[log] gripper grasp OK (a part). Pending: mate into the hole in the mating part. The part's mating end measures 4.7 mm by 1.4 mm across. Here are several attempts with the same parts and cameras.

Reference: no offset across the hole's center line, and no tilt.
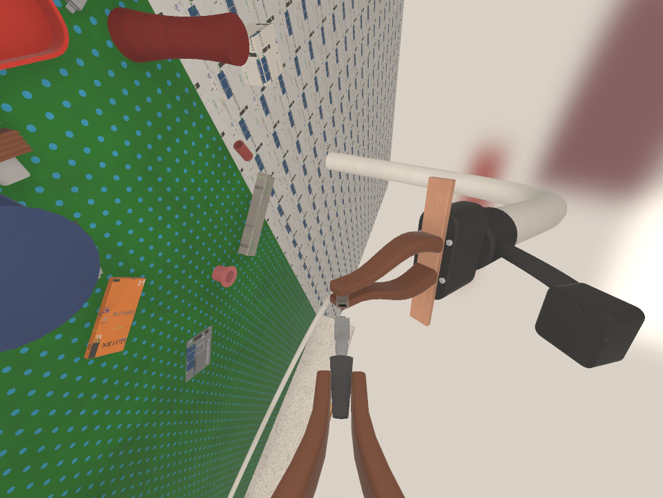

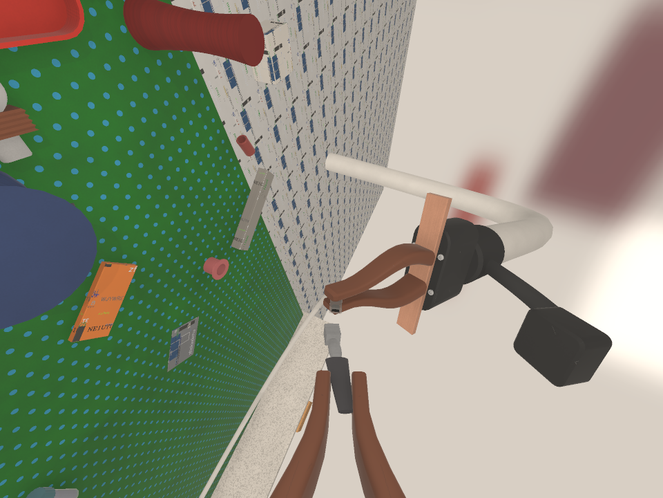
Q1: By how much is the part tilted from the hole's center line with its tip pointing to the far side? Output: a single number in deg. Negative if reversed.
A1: 7.7
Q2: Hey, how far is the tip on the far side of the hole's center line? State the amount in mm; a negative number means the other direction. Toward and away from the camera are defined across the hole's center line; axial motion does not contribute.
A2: -2
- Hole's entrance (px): (335, 310)

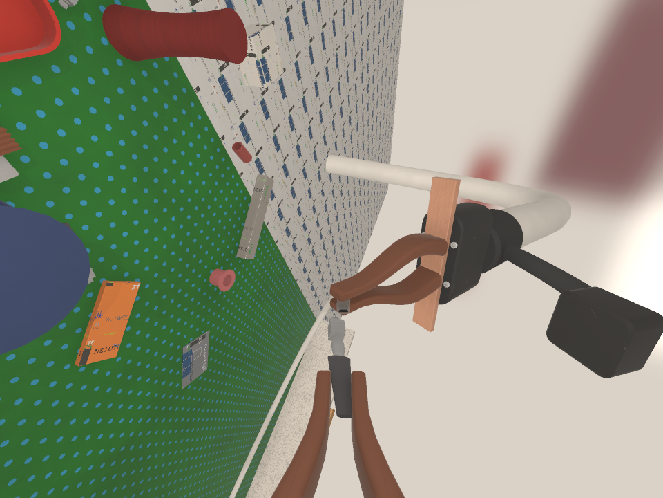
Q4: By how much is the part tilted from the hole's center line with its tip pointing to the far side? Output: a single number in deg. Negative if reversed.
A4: 0.6
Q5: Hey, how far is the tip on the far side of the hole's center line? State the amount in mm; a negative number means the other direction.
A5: 3
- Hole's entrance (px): (343, 310)

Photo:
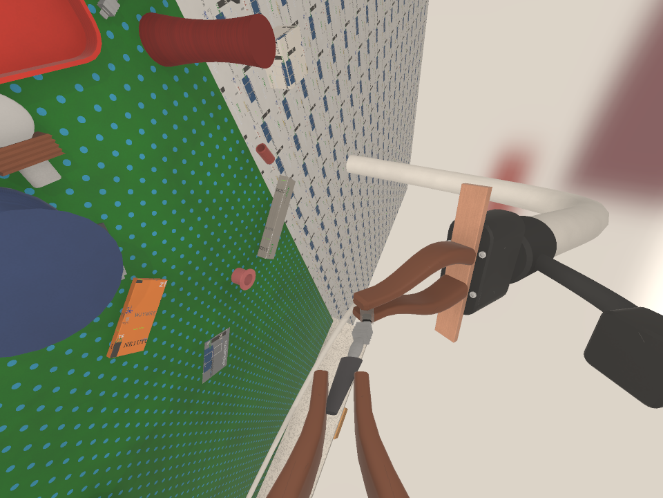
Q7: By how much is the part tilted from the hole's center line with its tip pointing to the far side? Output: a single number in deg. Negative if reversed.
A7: 2.7
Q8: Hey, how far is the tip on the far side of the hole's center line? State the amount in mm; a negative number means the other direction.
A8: 0
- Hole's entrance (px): (366, 320)

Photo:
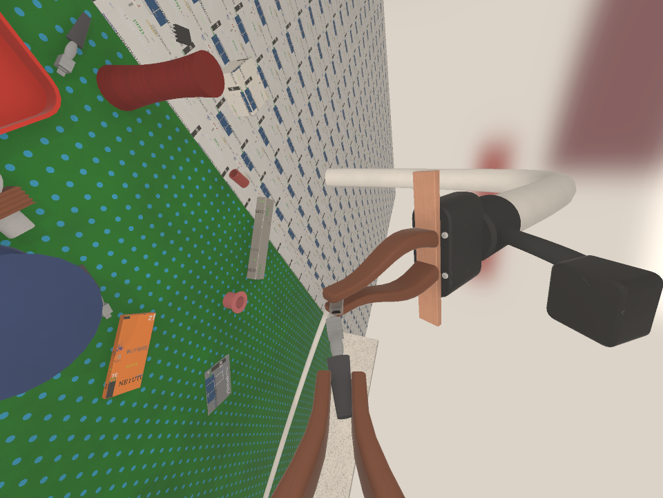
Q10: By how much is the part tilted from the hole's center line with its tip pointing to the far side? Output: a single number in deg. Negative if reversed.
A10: -3.1
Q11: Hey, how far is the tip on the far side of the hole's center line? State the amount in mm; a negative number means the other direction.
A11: 0
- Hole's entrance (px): (336, 312)

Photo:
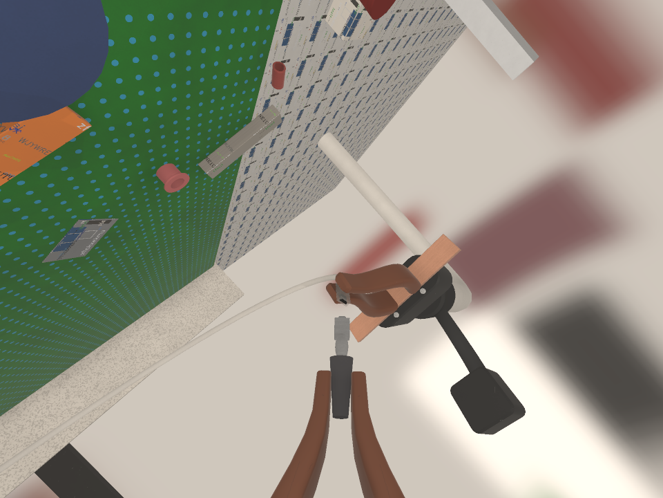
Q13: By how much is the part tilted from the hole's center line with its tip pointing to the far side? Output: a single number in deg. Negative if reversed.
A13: 3.4
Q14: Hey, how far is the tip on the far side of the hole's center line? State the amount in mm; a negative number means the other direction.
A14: 0
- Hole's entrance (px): (343, 301)

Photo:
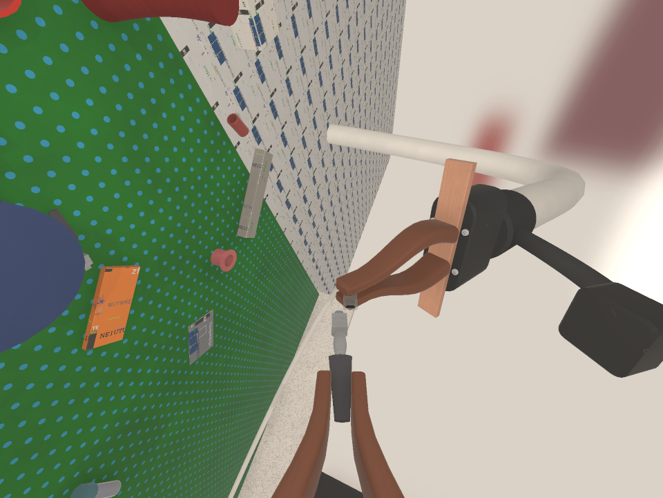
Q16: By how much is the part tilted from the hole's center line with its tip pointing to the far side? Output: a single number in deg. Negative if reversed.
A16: -0.5
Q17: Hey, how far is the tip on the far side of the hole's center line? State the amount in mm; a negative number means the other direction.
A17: 3
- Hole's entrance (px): (350, 306)

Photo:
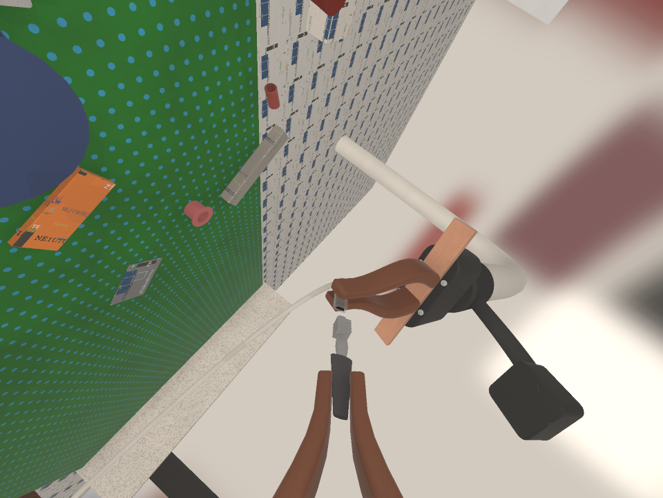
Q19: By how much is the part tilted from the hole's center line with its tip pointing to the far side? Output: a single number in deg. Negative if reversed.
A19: 2.6
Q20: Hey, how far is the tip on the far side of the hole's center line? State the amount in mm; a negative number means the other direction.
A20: 0
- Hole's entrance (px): (340, 308)
